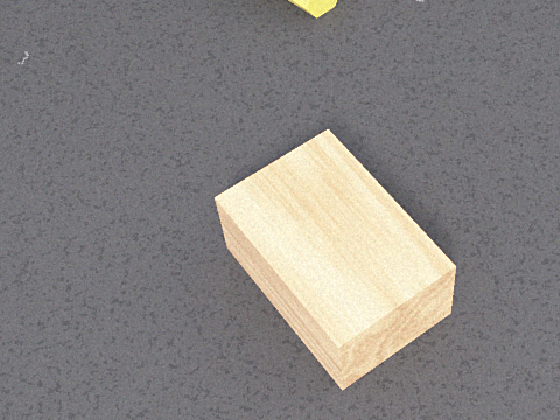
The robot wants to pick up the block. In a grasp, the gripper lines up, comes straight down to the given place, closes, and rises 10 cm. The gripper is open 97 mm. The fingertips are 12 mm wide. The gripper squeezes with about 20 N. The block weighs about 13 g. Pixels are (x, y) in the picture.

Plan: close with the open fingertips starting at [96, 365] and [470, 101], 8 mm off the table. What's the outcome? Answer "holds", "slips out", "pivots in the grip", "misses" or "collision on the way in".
holds
